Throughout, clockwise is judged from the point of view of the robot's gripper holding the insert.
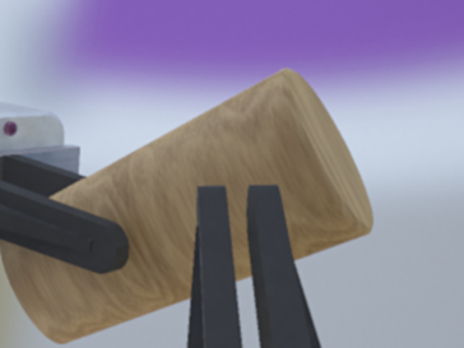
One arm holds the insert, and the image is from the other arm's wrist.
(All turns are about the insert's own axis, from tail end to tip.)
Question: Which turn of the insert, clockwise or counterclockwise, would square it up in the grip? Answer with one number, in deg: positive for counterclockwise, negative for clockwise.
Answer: 13
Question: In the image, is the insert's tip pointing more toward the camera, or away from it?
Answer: Toward
